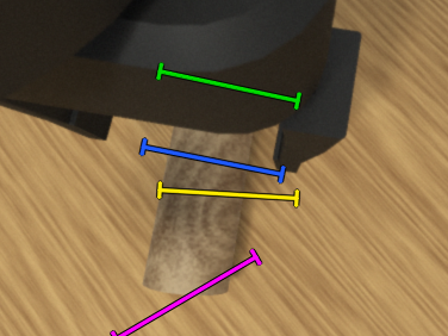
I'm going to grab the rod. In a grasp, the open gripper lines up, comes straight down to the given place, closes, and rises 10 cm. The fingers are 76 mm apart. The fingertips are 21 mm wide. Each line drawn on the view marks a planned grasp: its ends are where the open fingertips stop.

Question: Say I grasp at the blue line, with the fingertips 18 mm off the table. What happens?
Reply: It's held firmly, and lifts cleanly.
